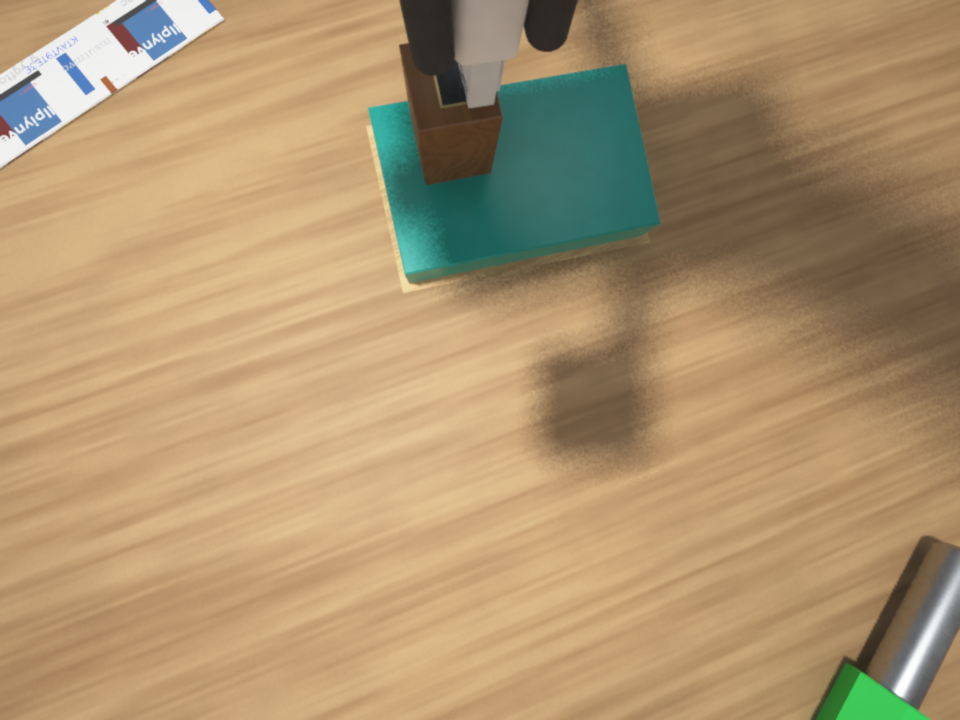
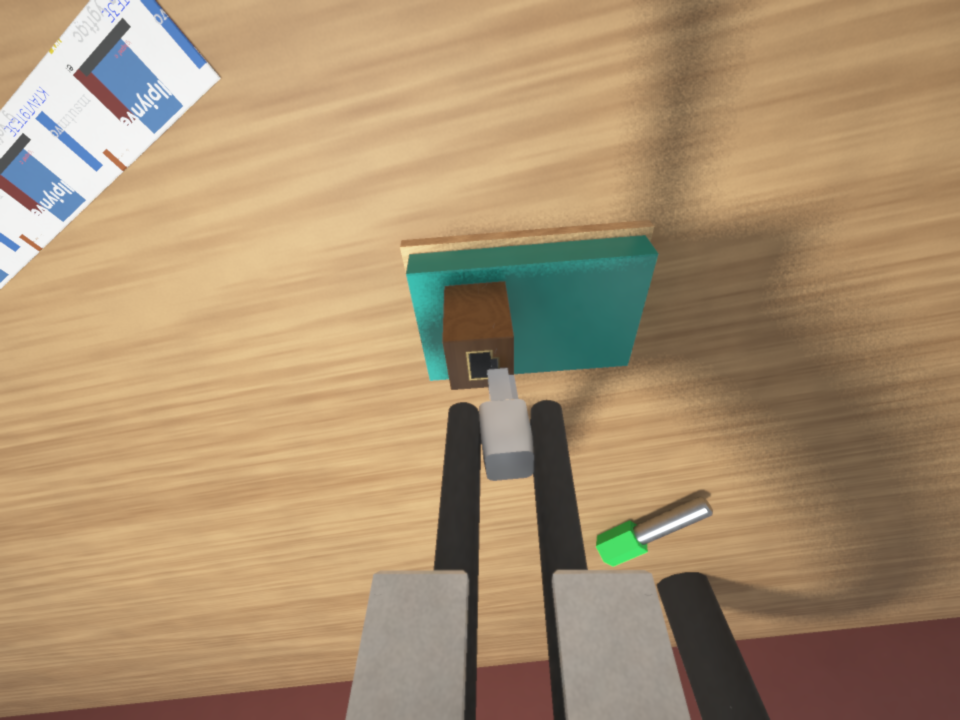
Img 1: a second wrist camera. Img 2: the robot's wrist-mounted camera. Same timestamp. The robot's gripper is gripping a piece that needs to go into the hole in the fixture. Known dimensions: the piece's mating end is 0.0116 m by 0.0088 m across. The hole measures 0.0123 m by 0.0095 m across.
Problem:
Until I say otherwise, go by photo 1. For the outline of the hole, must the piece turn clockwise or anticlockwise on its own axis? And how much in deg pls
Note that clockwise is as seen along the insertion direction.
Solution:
0°
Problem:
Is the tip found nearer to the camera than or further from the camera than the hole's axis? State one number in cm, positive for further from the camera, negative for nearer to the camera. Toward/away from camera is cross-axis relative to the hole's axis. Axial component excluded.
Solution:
-0.31
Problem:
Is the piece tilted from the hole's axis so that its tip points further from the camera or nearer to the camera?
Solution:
nearer
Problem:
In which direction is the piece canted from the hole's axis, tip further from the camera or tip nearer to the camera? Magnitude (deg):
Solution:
nearer, 4°
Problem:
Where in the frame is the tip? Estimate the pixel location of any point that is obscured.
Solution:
[476, 85]
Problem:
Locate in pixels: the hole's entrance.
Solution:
[451, 80]
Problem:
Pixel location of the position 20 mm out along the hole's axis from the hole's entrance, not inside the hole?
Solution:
[451, 14]
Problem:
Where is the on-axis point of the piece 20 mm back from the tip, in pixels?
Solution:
[483, 12]
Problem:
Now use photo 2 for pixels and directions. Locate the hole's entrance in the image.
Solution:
[480, 365]
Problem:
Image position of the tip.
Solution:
[497, 381]
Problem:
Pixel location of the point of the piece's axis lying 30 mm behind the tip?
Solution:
[508, 454]
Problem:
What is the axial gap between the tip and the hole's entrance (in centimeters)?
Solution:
0.34 cm
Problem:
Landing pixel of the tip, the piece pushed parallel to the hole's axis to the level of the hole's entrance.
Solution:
[497, 373]
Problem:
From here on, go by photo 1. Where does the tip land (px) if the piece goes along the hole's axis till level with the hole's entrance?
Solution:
[475, 94]
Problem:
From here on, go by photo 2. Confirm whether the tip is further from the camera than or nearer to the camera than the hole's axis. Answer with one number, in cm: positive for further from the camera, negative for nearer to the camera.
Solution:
0.47
